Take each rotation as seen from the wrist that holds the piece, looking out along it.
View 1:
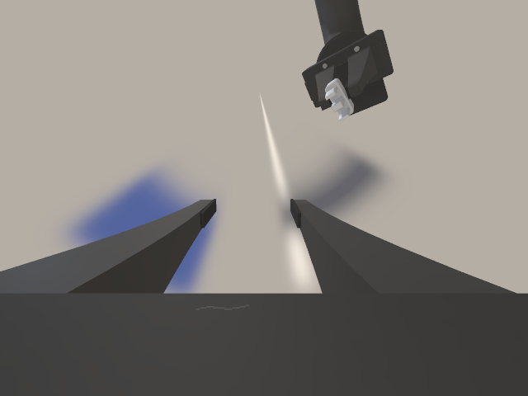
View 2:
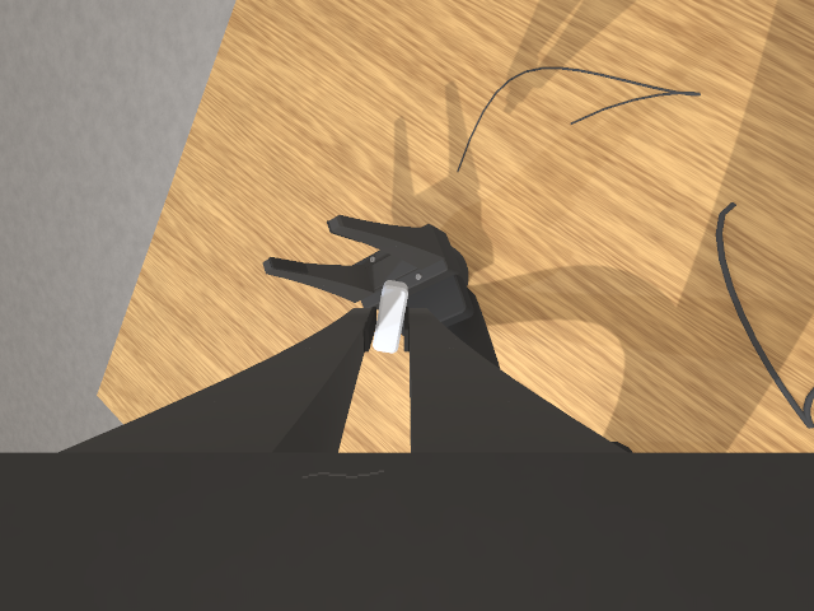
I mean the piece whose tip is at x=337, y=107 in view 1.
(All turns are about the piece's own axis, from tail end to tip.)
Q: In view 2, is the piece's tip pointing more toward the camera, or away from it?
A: Away
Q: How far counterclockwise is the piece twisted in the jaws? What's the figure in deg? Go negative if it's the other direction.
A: -10
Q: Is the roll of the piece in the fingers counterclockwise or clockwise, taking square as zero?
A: Clockwise
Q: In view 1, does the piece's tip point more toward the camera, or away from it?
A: Toward
